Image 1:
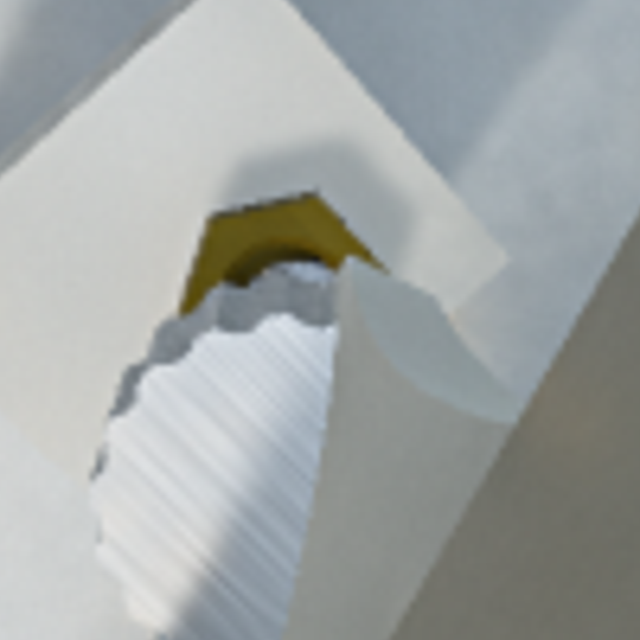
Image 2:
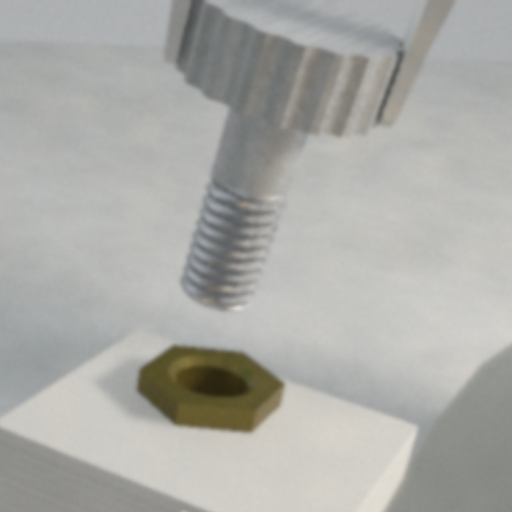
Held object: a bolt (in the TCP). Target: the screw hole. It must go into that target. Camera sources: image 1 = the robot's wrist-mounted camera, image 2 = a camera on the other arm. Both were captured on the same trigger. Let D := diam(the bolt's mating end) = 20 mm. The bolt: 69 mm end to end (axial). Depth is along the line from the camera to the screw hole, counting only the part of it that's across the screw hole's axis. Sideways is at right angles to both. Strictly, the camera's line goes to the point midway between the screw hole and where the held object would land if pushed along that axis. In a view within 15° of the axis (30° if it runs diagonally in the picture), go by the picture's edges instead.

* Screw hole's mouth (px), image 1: [284, 301]
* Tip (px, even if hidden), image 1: [297, 316]
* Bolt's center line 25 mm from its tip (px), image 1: [296, 371]
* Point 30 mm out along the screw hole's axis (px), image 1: [307, 346]
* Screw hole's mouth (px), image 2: [212, 375]
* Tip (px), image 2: [215, 292]
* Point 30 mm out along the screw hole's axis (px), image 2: [230, 272]
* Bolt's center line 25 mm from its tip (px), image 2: [243, 203]
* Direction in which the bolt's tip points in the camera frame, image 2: [-0.24, 0.75, 0.61]
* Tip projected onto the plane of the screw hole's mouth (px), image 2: [201, 378]
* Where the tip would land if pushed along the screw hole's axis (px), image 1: [279, 282]
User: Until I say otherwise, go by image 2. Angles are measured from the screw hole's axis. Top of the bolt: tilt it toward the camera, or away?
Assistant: Away
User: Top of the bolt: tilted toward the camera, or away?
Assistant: Toward
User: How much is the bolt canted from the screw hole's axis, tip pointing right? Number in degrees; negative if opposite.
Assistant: -7
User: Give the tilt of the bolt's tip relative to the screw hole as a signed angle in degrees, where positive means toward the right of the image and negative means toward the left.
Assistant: -7°
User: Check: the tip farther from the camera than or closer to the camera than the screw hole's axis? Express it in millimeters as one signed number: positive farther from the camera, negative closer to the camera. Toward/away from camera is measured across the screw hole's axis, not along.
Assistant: -2
